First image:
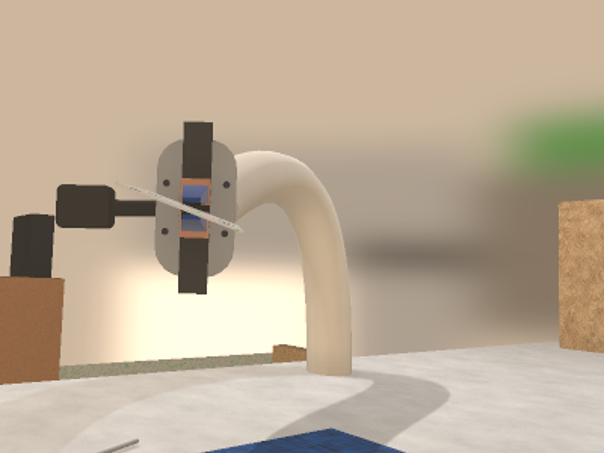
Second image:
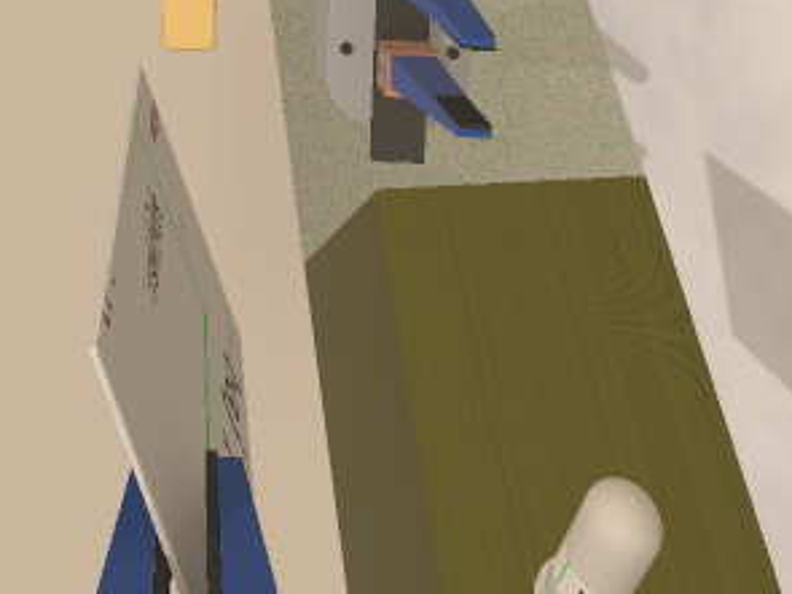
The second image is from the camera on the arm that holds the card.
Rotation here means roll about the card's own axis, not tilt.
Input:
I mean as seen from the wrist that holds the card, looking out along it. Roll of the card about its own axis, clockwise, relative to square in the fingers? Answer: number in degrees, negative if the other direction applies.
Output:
-19

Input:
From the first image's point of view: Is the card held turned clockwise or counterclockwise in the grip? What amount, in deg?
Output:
Clockwise, 19°

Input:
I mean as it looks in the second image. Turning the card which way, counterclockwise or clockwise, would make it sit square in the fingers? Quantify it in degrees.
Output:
Clockwise, 19°

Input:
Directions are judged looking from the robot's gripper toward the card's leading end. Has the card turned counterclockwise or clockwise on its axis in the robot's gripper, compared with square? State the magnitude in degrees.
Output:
Counterclockwise, 19°
